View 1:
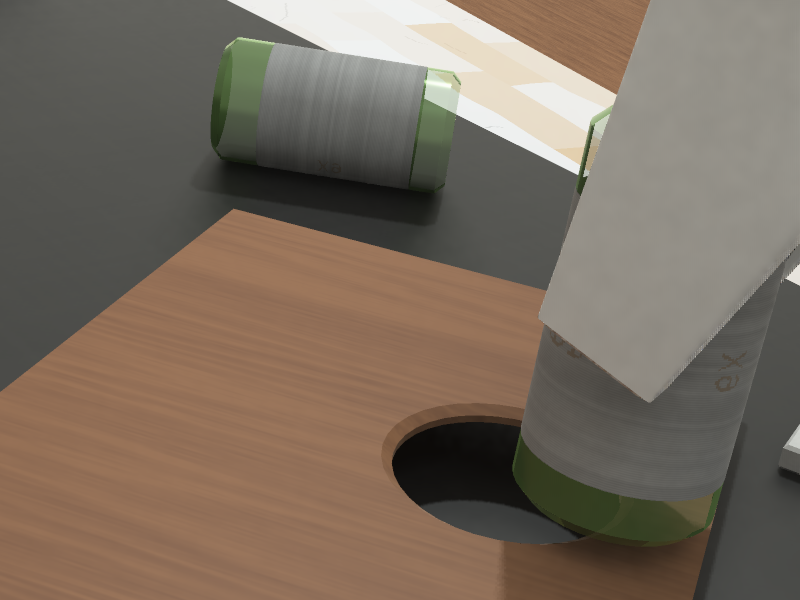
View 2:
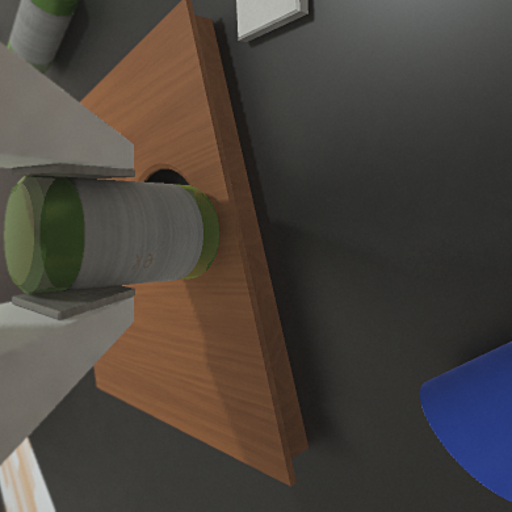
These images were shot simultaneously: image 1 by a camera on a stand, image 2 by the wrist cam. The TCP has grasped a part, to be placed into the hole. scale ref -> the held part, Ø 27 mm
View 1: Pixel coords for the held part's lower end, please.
(609, 500)
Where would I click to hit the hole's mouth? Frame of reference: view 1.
(508, 468)
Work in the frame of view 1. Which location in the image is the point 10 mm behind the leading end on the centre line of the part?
(626, 433)
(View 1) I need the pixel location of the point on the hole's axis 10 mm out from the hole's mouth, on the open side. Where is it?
(520, 406)
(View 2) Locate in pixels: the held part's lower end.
(188, 231)
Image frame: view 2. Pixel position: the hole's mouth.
(161, 216)
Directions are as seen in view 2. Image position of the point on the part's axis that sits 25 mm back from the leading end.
(116, 232)
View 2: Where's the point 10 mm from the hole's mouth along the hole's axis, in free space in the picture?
(137, 219)
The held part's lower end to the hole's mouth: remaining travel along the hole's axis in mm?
3.6 mm
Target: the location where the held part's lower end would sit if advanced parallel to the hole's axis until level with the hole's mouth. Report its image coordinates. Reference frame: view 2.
(197, 230)
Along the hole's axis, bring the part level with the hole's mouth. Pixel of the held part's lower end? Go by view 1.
(604, 523)
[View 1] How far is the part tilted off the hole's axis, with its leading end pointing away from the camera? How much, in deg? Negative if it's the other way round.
-5.4
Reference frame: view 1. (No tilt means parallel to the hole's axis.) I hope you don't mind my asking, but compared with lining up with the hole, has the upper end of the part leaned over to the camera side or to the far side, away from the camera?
Far side
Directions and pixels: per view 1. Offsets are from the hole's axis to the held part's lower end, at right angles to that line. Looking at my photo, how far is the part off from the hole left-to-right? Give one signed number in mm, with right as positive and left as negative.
+14.3 mm
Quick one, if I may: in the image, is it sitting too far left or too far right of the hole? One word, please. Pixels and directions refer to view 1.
right
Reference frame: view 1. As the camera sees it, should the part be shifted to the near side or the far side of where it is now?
the far side
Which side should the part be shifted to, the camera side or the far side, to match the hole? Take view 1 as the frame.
The far side, 8.3 mm.
